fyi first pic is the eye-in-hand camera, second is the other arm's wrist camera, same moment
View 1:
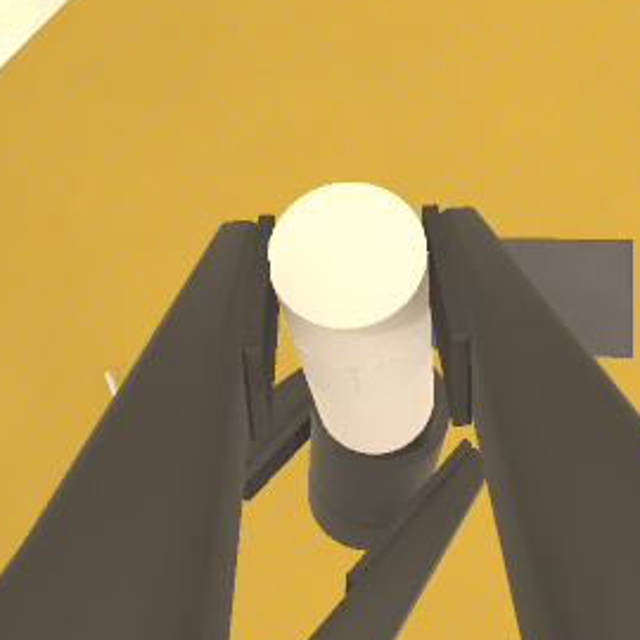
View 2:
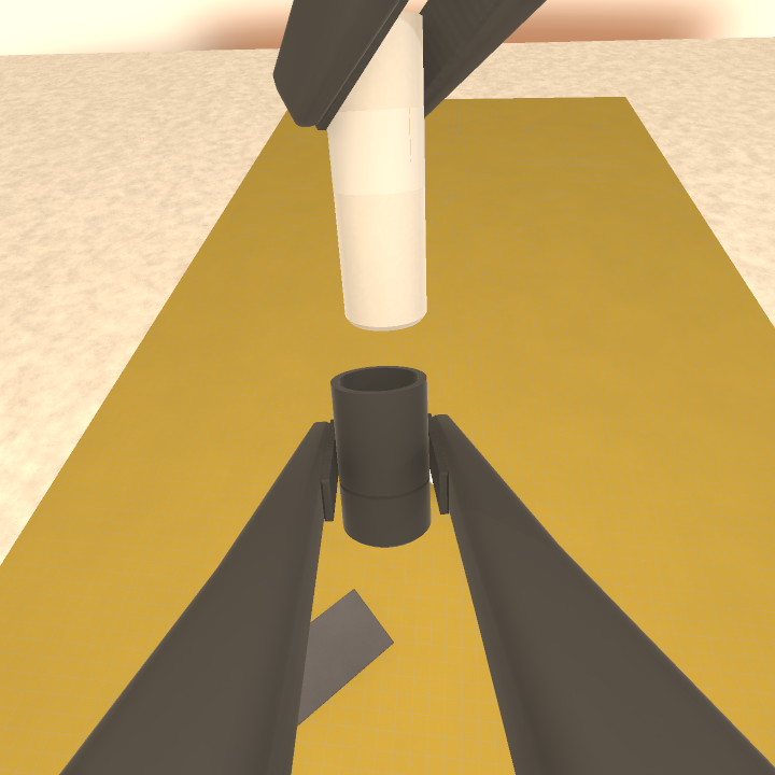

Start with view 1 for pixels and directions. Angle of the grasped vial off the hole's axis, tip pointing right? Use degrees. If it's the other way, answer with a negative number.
6
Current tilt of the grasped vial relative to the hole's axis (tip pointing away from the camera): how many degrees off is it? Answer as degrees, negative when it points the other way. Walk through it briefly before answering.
If it were straight, the grasped vial would be seen about 26° from end-on
It's seen about 17° from end-on
Its tail end leans 26 - 17 = 9° towards the camera, so its tip points away from the camera
=> 9
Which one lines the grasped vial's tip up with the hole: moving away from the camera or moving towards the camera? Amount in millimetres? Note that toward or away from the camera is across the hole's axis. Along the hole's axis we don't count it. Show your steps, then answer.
View 1: tip at (375, 397), hole at (382, 404)
View 2: tip at (386, 317), hole at (378, 378)
Let g be the gap along the axis, d the offset away from view 1's camera, and s the offset to the right in view 1
s ≈ -0.9 mm
In view 1 it looks 0.7 mm out along the axis: 0.43 g + 0.9 d + 0.01 s = 0.7
In view 2 it looks 10.9 mm out along the axis: 0.96 g + 0.24 d + 0.15 s = 10.9
Solving: g = 12.8 mm, d = -5.3 mm
=> 5.3 mm away
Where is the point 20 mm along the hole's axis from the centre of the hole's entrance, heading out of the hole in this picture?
(394, 333)
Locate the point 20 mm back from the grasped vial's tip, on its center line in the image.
(364, 341)
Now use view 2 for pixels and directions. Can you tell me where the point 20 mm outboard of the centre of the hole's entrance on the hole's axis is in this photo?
(372, 274)
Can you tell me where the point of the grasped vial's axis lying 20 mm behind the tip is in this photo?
(379, 198)
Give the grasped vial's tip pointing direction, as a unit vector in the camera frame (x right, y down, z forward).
[0.05, 0.88, 0.47]
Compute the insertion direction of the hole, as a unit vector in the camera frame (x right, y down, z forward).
[0.05, 0.95, 0.30]
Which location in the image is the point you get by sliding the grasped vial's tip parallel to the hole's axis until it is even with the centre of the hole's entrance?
(389, 385)
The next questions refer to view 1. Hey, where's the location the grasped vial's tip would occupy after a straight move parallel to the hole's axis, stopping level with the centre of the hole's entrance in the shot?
(369, 439)
